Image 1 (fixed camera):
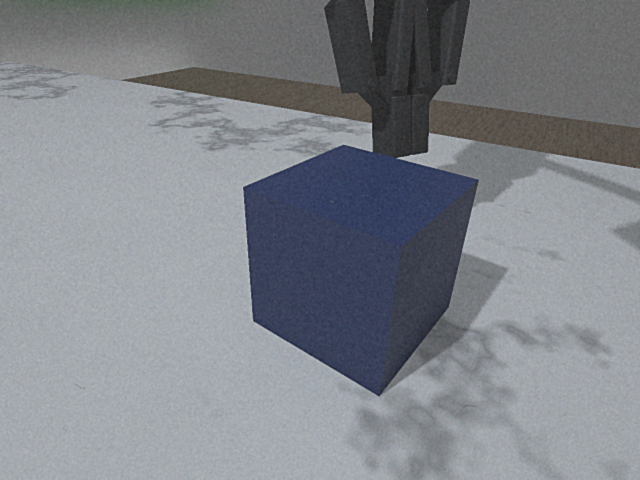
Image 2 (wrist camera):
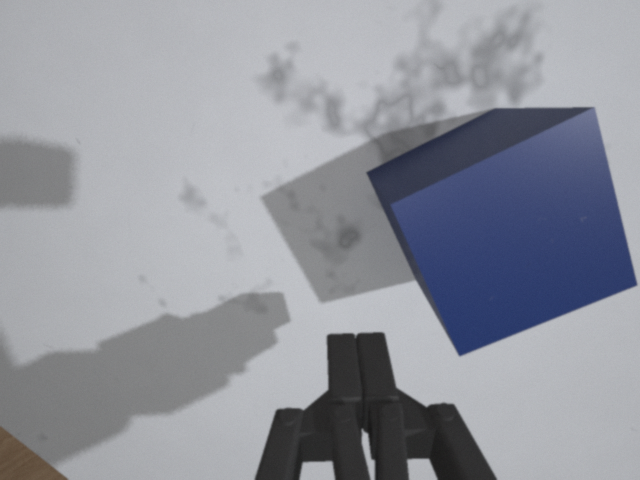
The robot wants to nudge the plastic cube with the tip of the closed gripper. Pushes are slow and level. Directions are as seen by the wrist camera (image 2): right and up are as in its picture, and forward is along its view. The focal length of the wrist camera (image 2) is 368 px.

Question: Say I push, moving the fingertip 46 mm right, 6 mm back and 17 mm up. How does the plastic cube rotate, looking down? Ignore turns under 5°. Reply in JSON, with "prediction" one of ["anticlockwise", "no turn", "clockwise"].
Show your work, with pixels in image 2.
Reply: The push goes from (355, 349) to (489, 304).
In image 2, it goes mostly right.
The center of mass is at (478, 219). Projected to the push's height, it's at (503, 236).
The push's line passes below the center of mass.
Pushing right, below the center of mass, turns it counterclockwise.
Answer: {"prediction": "anticlockwise"}

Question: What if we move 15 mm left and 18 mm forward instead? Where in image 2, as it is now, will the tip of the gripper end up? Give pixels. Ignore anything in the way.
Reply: (315, 336)

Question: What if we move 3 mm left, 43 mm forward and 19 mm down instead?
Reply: (340, 362)

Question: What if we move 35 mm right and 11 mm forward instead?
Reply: (441, 341)

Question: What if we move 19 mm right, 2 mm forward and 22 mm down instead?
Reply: (406, 408)
